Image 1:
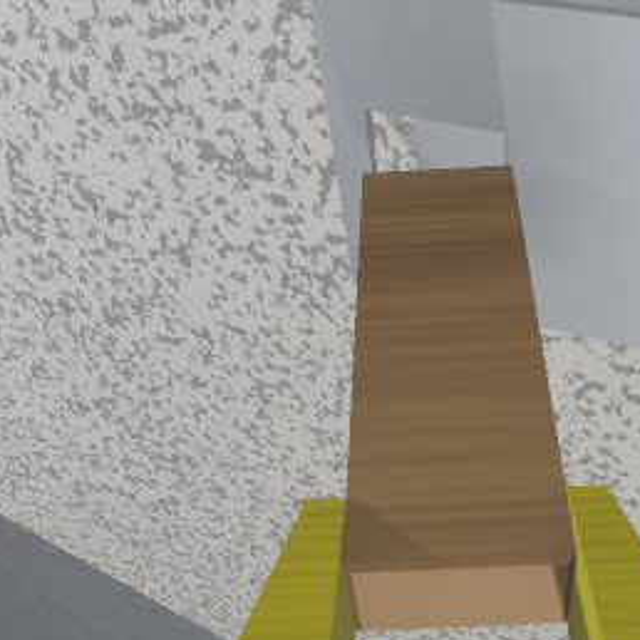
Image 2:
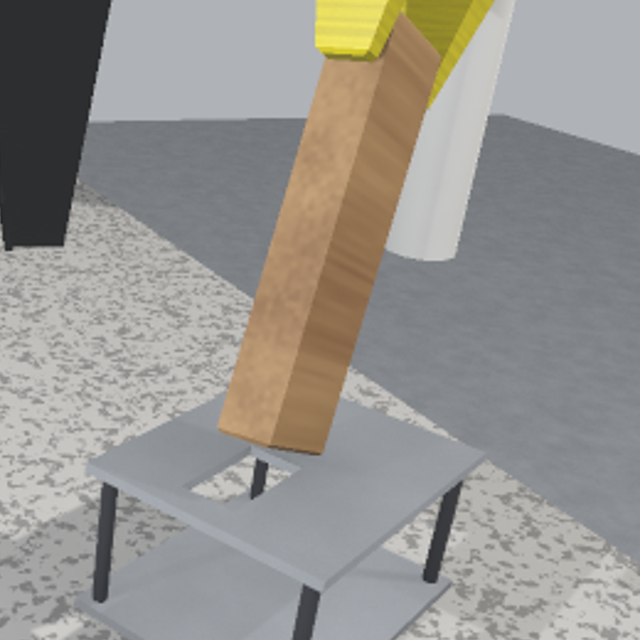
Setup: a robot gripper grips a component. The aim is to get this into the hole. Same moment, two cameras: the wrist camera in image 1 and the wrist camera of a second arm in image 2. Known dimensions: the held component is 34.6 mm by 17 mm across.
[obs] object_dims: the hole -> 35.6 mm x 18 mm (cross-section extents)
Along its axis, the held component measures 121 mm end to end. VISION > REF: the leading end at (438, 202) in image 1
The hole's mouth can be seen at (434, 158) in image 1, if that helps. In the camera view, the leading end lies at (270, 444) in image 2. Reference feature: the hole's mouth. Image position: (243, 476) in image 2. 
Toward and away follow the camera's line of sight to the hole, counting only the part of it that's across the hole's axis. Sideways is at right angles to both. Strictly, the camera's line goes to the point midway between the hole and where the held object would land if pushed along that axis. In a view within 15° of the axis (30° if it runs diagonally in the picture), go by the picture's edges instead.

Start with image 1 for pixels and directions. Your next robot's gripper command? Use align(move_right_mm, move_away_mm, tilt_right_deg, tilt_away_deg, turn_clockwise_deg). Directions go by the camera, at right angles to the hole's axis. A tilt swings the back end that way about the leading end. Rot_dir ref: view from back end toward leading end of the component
align(-6.6, -0.7, -17, 18, 0)
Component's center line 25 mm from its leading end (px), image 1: (441, 258)
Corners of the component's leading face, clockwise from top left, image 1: (368, 175), (506, 168), (504, 227), (374, 234)
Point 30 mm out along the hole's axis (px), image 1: (384, 229)
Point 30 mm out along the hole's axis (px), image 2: (257, 383)
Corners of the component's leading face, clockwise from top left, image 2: (221, 432), (273, 441), (316, 455), (266, 448)
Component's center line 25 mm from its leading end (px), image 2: (295, 360)
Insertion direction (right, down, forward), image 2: [-0.07, 0.90, 0.44]
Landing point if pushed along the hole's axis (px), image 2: (264, 476)
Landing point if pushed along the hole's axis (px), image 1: (454, 177)
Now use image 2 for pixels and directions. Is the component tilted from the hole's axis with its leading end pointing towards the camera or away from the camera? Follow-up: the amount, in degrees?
24 degrees towards
